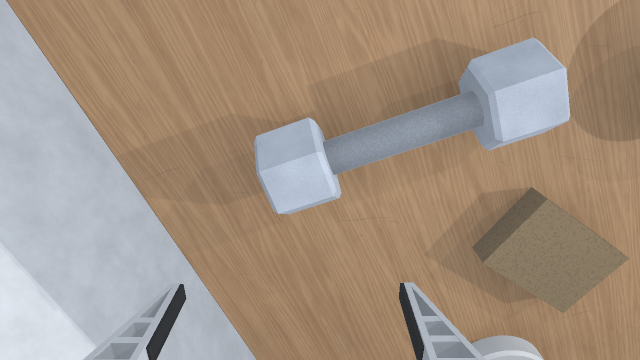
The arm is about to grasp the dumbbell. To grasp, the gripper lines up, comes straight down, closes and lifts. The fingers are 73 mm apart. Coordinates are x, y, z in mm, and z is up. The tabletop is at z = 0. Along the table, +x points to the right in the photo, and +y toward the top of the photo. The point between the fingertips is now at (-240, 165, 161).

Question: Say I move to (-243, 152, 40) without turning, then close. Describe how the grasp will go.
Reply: It slips out of the fingers as they lift.

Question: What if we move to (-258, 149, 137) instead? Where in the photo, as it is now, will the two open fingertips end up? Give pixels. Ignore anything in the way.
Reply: (167, 284) and (341, 283)

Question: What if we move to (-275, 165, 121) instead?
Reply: (137, 230) and (302, 229)

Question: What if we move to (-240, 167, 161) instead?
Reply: (184, 286) and (399, 285)

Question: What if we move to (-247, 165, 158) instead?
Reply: (166, 286) and (377, 285)

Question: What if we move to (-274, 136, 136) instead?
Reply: (136, 306) and (304, 306)

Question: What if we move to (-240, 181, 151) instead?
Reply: (188, 238) and (397, 237)

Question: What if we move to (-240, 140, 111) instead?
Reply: (227, 263) and (374, 262)

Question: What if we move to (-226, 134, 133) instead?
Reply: (248, 305) and (411, 304)
